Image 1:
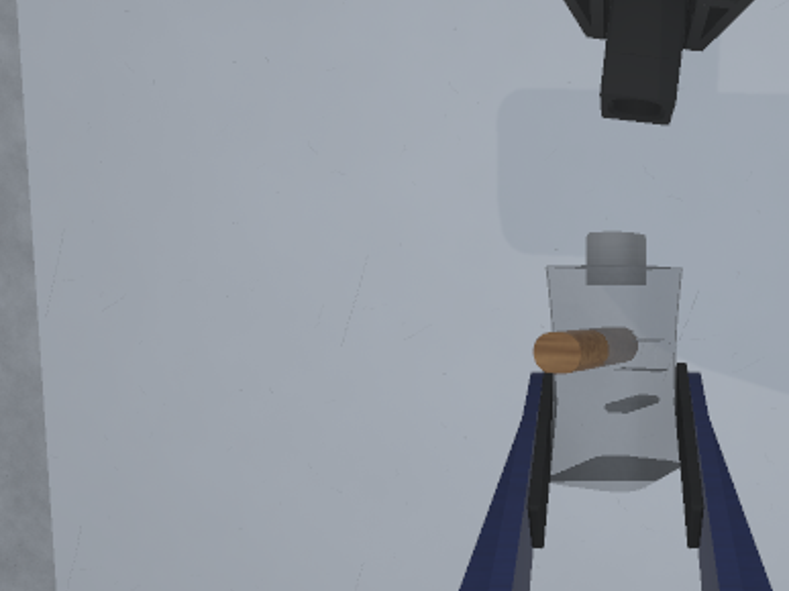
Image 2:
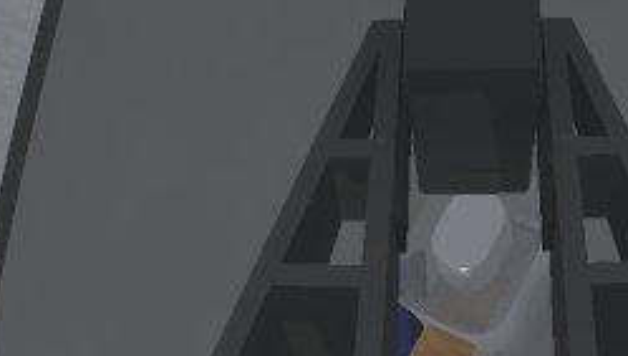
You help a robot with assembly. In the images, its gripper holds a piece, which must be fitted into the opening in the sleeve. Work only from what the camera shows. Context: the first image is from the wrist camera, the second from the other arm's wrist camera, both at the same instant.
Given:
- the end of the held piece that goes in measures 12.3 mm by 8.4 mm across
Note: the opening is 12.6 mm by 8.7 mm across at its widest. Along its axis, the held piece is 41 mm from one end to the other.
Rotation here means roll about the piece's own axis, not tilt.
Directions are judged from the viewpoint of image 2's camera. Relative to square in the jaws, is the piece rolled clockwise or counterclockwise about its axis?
Clockwise
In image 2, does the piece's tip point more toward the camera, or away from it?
Toward
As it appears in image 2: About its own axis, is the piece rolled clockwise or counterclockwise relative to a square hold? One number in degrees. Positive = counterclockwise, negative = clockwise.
-27
